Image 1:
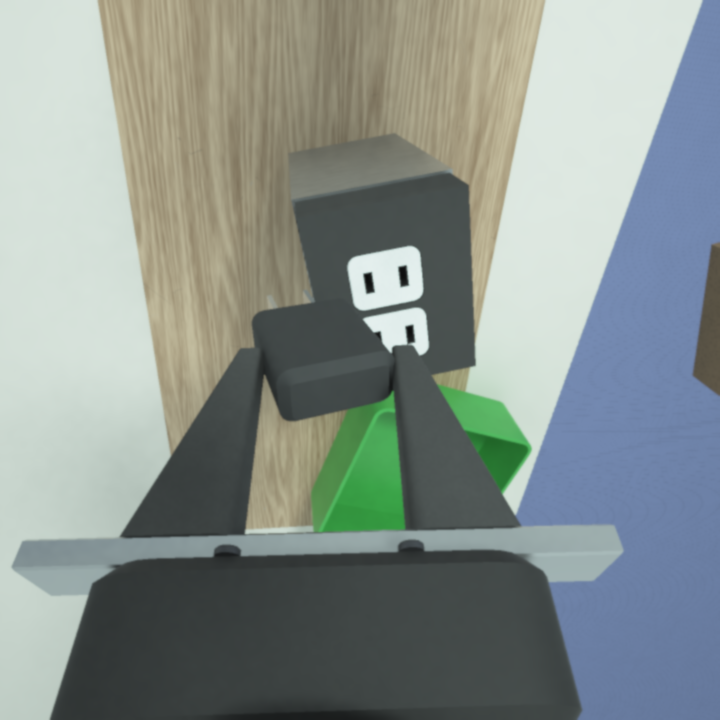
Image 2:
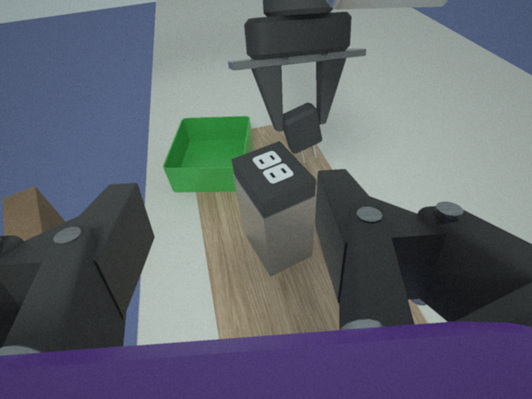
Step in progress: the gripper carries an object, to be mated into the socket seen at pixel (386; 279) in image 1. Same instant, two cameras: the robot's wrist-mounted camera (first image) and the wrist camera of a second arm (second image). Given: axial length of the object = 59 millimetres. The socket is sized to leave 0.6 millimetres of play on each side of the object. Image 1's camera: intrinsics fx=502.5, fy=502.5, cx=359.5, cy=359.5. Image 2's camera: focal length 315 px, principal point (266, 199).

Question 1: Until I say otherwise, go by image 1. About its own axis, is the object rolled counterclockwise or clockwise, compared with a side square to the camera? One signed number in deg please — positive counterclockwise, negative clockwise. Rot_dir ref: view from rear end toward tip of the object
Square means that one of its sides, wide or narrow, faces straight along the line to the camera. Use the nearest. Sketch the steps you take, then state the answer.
Across its tip, its midline runs from (267, 303) to (307, 297)
Square to the camera, that would run from (269, 310) to (305, 290)
So it's rolled about 23° clockwise
So: -23
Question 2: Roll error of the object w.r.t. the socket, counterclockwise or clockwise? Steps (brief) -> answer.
Across its tip, its midline runs from (267, 303) to (307, 297)
Matched to the socket, that would run from (268, 306) to (306, 294)
So it's rolled about 8° clockwise
So: Clockwise
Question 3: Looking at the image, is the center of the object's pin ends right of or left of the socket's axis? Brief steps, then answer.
Tip at (287, 300), socket at (386, 279)
Gap along the axis ≈ 2.6 mm
Pushed straight in, it lands at (287, 297)
Its miss has a component of 100.3 px left
Scale that way ≈ 2.79 px/mm
Offset = 100.3 / 2.79 = 35.9 mm
So: Left
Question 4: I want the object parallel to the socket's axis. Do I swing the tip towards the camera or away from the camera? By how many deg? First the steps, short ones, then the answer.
If it were straight, the object would be seen about 24° from end-on
It's seen about 27° from end-on
Its rear end leans 27 - 24 = 3° away from the camera, so its tip points towards the camera
So: 3° away
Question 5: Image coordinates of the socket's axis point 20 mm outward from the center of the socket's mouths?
(397, 302)
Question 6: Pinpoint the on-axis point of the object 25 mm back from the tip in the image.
(306, 332)
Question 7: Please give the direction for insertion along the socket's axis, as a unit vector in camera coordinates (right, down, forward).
[-0.13, -0.50, 0.85]
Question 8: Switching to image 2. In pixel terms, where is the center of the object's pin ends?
(309, 158)
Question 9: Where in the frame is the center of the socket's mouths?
(278, 172)
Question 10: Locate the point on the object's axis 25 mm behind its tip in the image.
(304, 140)
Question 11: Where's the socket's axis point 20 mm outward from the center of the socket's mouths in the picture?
(277, 157)
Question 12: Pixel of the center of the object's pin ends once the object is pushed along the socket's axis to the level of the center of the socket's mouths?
(309, 160)
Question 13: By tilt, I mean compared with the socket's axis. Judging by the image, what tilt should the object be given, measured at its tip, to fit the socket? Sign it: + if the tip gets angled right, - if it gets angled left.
-12°
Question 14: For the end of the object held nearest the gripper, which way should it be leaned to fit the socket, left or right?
right
